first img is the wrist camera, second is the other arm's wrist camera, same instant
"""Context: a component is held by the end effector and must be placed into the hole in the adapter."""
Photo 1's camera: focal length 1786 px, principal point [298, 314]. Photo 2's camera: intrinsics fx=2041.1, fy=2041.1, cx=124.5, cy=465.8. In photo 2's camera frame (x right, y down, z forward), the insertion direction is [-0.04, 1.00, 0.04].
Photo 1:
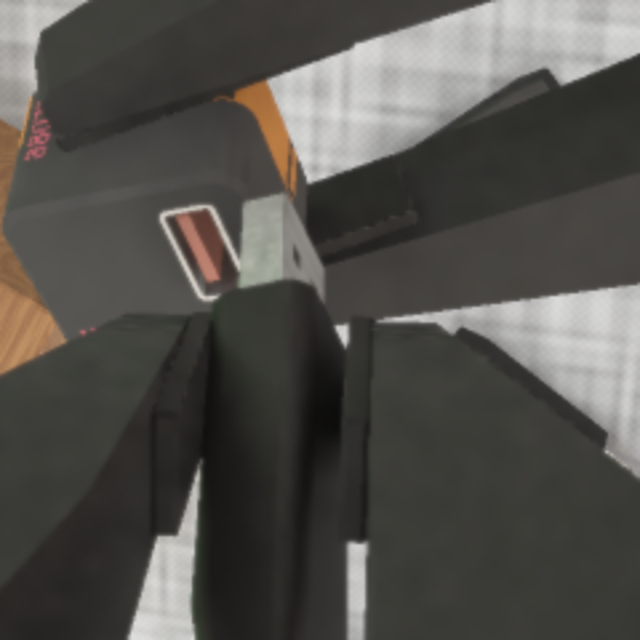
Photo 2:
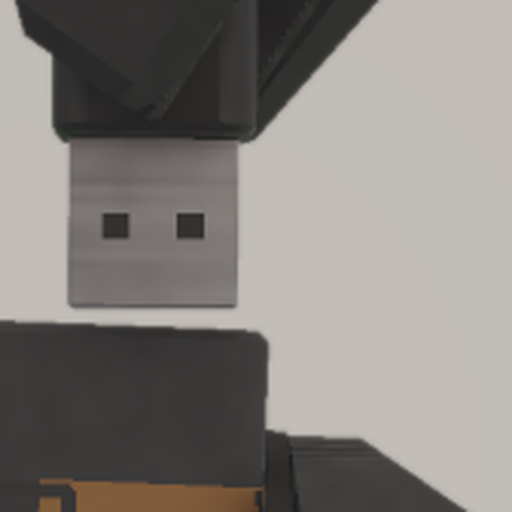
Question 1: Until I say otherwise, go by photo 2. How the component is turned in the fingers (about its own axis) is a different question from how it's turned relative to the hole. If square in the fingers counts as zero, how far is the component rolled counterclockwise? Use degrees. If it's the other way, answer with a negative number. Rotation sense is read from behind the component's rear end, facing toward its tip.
+18

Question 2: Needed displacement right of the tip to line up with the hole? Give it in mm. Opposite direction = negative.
-1.2

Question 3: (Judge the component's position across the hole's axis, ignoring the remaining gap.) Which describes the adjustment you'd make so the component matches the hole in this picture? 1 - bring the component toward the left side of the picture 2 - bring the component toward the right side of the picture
1

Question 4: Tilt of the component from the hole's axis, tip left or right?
Right

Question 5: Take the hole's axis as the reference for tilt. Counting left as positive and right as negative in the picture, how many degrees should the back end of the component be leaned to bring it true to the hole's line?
-2°

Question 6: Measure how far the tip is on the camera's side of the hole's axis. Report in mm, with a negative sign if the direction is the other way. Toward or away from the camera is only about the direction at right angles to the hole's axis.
+9.0

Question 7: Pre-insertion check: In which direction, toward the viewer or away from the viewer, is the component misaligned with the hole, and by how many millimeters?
Toward the viewer, 9.0 mm
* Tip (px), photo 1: [284, 236]
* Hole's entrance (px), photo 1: [206, 253]
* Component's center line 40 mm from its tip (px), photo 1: [272, 581]
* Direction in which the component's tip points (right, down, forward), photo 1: [0.02, -0.76, 0.65]
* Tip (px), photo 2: [152, 308]
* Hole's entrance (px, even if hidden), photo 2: [135, 327]
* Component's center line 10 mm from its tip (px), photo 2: [153, 167]
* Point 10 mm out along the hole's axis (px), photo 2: [140, 195]
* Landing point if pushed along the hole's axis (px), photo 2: [151, 324]
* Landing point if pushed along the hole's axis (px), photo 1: [285, 228]

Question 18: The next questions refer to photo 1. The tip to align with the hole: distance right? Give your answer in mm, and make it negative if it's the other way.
-7.7

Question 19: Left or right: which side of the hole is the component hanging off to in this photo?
right

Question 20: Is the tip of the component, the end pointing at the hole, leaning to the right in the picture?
No

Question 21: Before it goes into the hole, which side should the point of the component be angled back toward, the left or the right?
It should be angled back toward the right.
